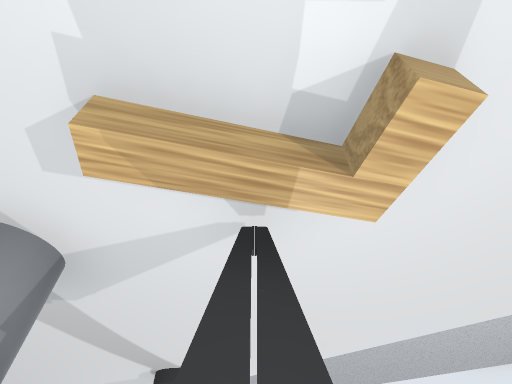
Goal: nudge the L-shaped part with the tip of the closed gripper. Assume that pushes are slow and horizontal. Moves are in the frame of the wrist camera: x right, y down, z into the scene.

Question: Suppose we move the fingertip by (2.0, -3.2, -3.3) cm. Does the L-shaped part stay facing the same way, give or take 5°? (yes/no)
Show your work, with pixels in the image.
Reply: The push goes from (254, 229) to (303, 160).
In the image, it goes mostly up.
The center of mass is at (282, 156). Projected to the push's height, it's at (281, 151).
The push's line passes right of the center of mass.
Pushing up, right of the center of mass, turns it counterclockwise.
Answer: no

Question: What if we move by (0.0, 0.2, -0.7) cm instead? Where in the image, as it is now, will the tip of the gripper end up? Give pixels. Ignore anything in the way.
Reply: (254, 235)
